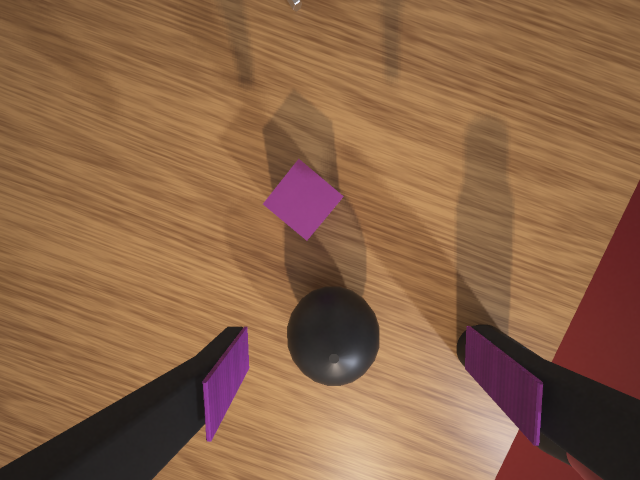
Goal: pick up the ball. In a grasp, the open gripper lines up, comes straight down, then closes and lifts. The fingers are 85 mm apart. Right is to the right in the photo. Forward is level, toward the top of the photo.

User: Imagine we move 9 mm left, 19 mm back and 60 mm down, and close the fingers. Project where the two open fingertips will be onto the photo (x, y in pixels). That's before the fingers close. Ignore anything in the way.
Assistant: (264, 327) and (397, 327)

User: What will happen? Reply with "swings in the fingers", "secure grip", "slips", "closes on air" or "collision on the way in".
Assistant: secure grip

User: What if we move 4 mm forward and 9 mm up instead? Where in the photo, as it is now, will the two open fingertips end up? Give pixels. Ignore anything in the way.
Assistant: (240, 349) and (479, 349)

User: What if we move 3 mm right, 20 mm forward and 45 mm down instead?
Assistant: (276, 273) and (428, 272)

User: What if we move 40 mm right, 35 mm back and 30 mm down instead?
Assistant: (343, 383) and (509, 383)

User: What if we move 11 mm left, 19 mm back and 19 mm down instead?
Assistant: (239, 365) and (417, 365)
